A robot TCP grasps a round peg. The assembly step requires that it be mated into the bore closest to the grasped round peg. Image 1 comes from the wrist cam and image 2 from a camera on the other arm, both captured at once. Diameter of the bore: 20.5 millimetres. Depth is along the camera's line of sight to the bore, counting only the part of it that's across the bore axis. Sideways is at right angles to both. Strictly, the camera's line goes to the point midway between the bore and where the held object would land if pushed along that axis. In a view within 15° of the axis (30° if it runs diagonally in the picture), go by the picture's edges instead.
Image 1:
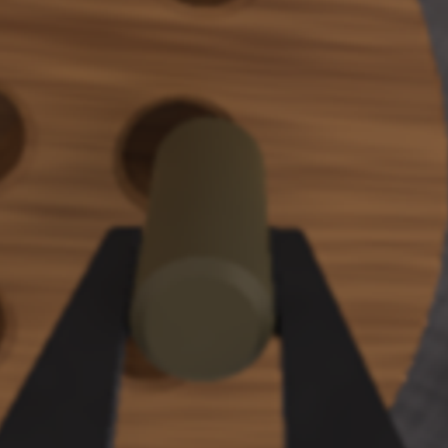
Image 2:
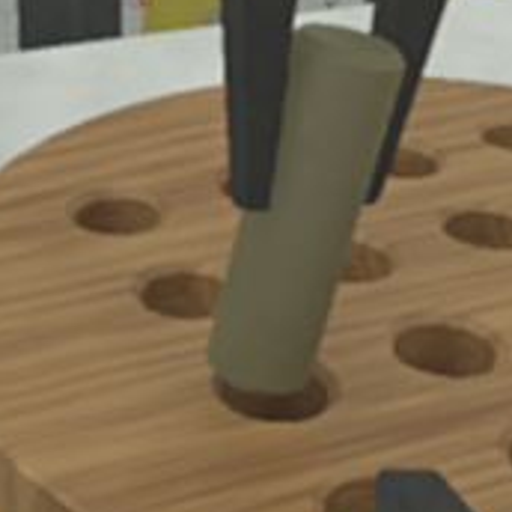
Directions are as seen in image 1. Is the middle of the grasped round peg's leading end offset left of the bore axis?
No
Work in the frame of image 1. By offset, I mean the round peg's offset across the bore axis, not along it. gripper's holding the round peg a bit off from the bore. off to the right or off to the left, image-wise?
to the right
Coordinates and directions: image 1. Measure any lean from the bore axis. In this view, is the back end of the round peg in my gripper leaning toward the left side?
Yes
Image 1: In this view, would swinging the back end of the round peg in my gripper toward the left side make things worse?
Yes
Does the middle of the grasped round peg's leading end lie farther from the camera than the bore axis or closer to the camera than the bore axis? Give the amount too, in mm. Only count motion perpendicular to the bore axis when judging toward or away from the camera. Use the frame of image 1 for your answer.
2.4 mm farther
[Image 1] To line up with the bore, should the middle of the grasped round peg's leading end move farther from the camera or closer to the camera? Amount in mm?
2.4 mm closer
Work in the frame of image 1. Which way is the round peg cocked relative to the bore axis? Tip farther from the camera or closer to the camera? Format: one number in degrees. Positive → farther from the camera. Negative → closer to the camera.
5.4
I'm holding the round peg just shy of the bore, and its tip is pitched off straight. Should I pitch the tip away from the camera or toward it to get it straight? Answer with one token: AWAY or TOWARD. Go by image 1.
TOWARD
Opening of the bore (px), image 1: (178, 157)
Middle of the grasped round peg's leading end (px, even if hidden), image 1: (209, 165)
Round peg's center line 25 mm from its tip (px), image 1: (207, 220)
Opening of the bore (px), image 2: (275, 384)
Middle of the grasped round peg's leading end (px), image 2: (255, 374)
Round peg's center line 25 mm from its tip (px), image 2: (289, 250)
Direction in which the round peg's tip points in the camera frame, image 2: [-0.19, 0.83, 0.52]
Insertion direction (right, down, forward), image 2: [-0.01, 0.79, 0.62]
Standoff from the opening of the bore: 3.9 mm
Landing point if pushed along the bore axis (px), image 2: (253, 391)
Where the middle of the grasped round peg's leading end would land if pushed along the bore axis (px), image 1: (205, 157)
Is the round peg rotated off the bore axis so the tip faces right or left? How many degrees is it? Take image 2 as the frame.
9.5 deg left
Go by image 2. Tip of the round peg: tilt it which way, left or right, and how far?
9.5° to the right
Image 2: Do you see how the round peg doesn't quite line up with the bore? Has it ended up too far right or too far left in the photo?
It's ended up too far left.
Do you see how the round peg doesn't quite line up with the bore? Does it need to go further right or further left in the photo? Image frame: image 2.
It needs to go further right.
